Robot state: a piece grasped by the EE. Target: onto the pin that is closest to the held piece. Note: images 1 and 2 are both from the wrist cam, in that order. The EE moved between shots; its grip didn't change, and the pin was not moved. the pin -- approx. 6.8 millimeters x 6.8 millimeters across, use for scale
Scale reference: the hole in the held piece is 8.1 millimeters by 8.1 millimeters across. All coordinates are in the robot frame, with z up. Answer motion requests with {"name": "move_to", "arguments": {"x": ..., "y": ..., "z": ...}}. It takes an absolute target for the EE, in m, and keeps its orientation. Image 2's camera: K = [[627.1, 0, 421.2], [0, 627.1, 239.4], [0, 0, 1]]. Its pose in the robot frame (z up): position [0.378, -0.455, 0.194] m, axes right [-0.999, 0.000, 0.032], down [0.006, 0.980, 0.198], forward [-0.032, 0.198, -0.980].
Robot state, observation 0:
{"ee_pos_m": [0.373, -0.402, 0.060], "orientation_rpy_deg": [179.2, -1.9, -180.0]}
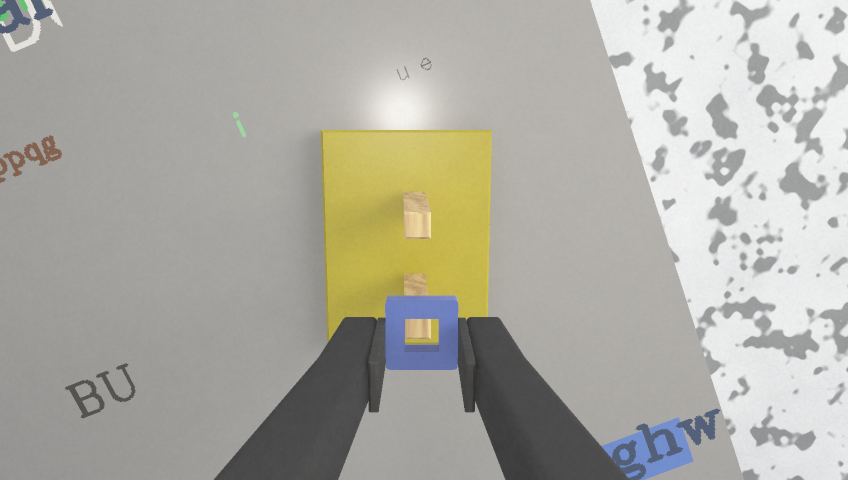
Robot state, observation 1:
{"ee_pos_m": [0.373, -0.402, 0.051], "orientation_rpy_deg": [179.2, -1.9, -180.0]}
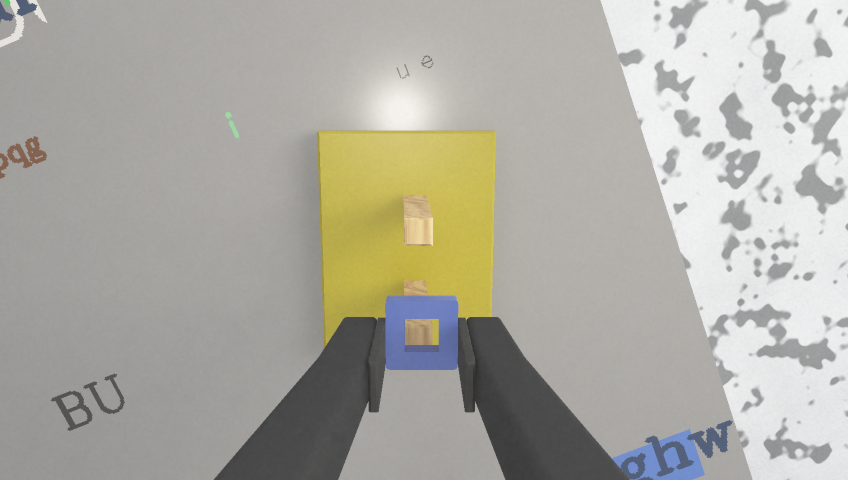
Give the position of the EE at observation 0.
[0.373, -0.402, 0.060]
